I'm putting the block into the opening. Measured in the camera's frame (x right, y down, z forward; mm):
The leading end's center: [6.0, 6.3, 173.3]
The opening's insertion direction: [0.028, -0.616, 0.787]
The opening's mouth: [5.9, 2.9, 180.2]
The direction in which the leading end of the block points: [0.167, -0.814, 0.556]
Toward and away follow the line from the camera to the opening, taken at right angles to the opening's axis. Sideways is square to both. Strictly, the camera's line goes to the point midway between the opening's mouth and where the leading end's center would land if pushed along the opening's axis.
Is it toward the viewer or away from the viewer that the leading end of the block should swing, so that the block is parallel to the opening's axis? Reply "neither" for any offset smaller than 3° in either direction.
Away

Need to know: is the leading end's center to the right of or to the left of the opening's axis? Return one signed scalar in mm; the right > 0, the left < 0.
0

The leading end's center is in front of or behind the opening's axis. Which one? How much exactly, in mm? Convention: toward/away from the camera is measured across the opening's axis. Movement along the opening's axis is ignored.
2 mm in front

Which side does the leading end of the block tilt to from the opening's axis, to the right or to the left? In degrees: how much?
8° right
